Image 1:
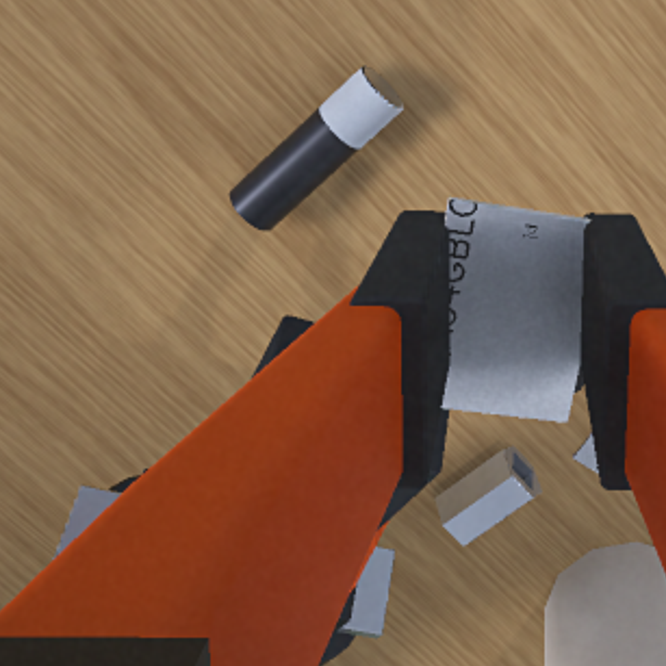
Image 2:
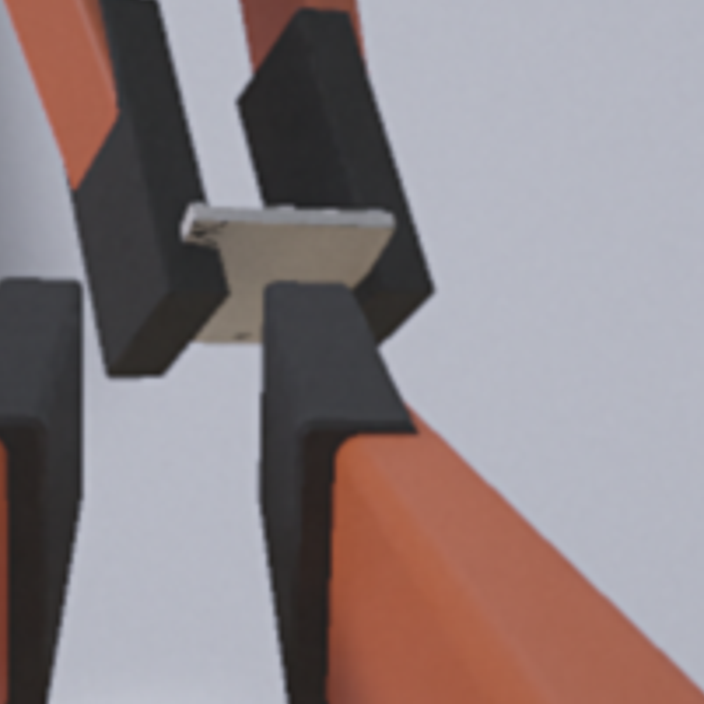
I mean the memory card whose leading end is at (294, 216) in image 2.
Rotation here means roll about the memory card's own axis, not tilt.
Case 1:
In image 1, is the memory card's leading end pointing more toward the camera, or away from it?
away

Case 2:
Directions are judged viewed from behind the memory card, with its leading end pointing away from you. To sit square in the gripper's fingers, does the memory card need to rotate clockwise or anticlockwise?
clockwise

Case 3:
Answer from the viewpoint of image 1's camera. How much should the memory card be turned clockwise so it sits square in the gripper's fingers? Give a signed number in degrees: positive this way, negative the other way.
7.6
